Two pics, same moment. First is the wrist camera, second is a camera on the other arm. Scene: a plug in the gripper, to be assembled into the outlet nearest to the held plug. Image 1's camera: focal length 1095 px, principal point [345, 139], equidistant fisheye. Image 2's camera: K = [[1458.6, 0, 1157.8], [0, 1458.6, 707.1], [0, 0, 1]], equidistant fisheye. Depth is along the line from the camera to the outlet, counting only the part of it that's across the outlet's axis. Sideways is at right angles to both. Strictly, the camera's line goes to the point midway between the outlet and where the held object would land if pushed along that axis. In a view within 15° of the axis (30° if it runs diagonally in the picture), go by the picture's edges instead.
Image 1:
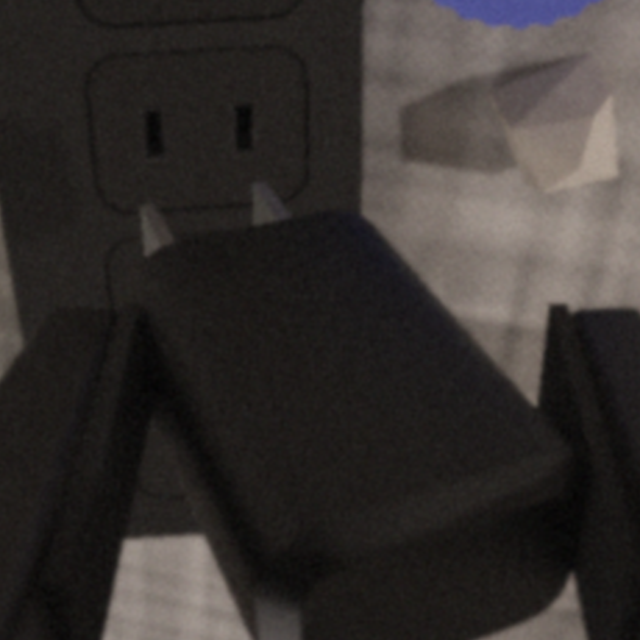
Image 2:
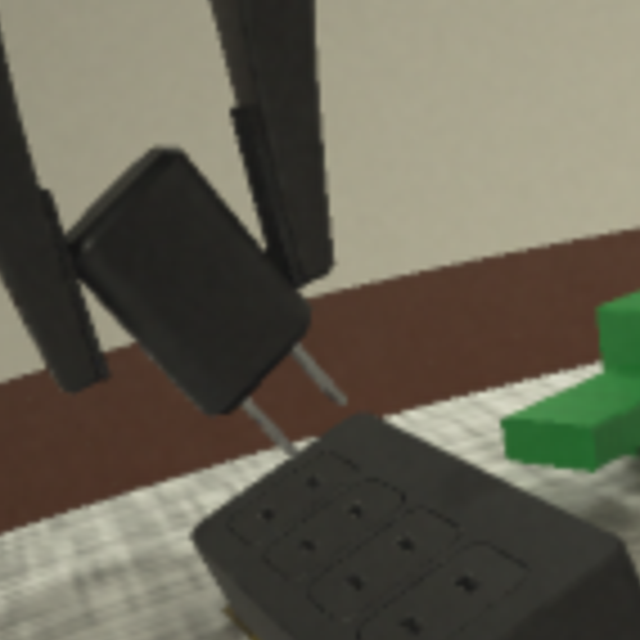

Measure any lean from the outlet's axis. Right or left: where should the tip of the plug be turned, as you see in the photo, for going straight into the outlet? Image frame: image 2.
left
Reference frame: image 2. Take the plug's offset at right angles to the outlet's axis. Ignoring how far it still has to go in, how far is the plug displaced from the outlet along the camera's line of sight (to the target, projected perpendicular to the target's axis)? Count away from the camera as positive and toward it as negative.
-5 mm
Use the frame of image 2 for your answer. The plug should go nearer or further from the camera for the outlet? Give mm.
Further, 5 mm.
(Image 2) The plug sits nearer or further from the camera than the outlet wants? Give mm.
Nearer, 5 mm.
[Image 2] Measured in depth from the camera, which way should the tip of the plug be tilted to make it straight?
Toward the camera
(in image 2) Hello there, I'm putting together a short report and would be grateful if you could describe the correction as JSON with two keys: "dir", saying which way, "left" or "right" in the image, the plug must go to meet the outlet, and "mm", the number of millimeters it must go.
{"dir": "left", "mm": 1}
